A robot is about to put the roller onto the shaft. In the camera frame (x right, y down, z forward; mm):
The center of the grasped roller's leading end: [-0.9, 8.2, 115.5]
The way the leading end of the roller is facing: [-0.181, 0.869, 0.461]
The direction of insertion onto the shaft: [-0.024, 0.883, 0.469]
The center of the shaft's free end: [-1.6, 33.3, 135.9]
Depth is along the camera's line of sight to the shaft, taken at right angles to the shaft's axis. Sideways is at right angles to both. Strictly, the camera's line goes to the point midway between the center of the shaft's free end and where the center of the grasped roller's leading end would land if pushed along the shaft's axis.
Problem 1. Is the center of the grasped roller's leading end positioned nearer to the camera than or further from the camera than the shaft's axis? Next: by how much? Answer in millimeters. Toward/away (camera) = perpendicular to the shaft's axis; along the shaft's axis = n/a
nearer, 6 mm

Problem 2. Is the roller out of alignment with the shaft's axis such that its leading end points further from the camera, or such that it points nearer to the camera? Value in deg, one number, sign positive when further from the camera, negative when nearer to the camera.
0

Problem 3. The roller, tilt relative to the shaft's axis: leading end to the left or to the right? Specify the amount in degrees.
left, 9 degrees
